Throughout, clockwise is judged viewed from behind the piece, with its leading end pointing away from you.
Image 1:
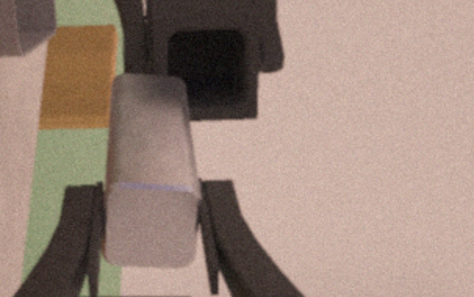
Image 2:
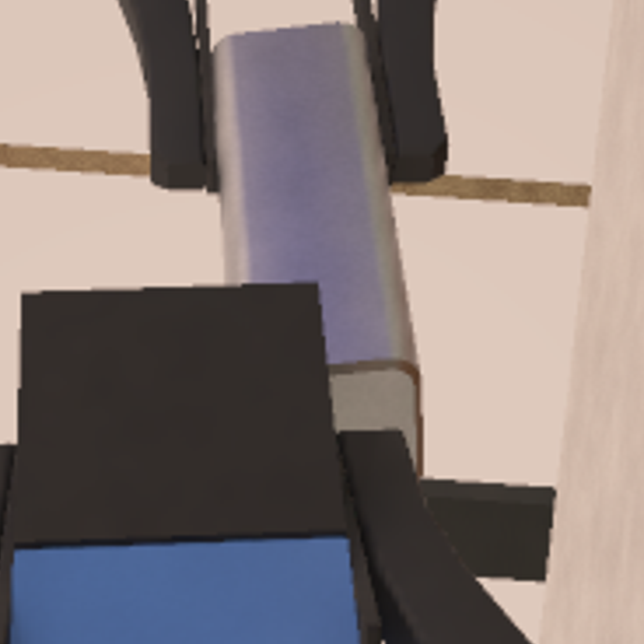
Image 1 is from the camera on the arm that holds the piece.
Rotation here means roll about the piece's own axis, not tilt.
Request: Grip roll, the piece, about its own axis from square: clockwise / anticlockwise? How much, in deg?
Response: 6° clockwise
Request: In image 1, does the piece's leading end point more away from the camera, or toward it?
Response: Away
